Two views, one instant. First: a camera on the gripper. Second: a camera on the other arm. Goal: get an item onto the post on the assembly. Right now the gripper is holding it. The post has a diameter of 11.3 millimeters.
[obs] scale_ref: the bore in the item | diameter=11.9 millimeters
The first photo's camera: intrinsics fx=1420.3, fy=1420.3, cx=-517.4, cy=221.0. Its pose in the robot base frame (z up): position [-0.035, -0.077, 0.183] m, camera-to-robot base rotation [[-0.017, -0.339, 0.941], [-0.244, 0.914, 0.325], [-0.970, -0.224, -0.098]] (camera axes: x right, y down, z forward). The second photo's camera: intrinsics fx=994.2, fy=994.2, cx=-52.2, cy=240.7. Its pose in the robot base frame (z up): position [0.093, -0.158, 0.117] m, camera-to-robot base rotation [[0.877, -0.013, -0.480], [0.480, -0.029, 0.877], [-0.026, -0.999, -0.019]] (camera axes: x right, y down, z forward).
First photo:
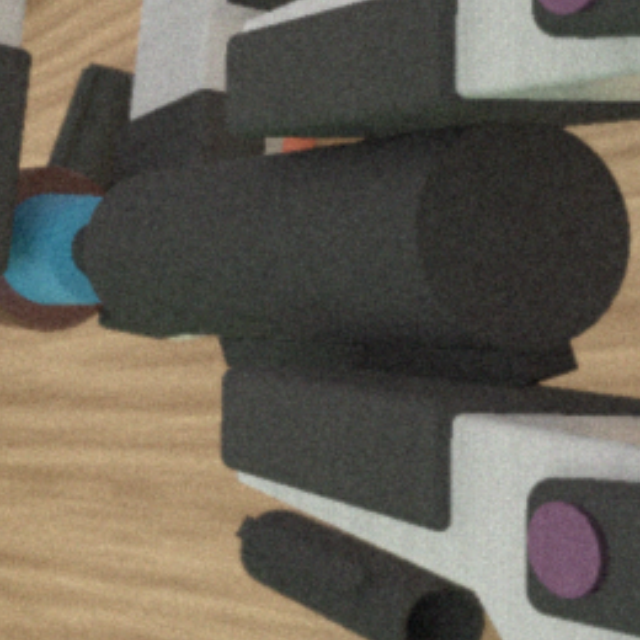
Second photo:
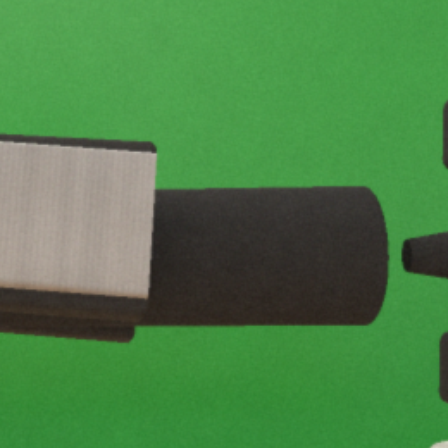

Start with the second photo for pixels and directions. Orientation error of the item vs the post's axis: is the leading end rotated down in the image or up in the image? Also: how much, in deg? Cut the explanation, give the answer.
0°
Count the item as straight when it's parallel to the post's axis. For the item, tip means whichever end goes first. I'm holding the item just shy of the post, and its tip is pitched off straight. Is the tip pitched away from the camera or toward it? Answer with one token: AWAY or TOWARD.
AWAY
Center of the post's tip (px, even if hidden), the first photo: (134, 250)
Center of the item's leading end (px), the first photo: (158, 252)
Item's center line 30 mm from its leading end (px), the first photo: (412, 239)
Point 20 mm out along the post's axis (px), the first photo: (277, 253)
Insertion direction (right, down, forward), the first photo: [-0.10, 0.01, 1.00]
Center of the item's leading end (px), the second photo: (365, 255)
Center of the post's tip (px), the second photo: (406, 255)
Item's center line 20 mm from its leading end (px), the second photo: (167, 257)
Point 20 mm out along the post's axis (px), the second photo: (204, 258)
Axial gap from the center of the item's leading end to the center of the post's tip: 3.9 mm
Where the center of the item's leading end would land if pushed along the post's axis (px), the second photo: (406, 255)
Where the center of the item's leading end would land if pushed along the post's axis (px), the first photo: (134, 252)
